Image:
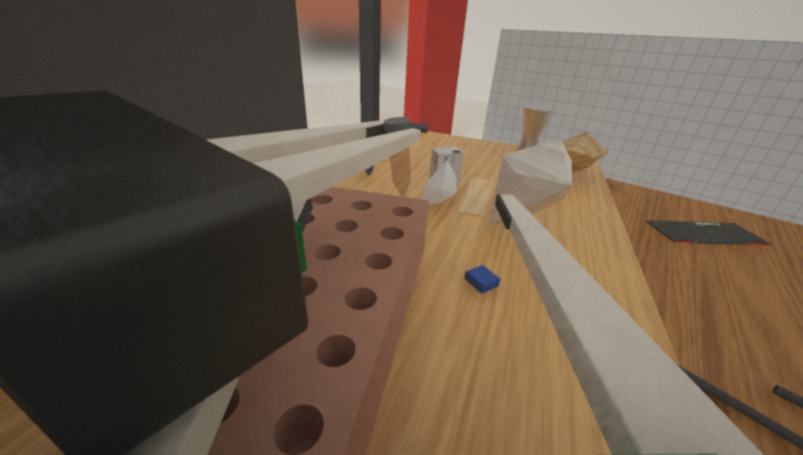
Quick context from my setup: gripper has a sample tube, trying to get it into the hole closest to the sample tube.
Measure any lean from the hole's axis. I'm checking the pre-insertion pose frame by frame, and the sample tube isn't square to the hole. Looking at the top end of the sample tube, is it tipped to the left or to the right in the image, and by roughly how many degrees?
To the left, about 7°

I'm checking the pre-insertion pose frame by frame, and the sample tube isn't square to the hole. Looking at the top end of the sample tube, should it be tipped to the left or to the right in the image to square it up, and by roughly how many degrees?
To the right, about 7°

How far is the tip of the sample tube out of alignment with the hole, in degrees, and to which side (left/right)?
7 degrees, right
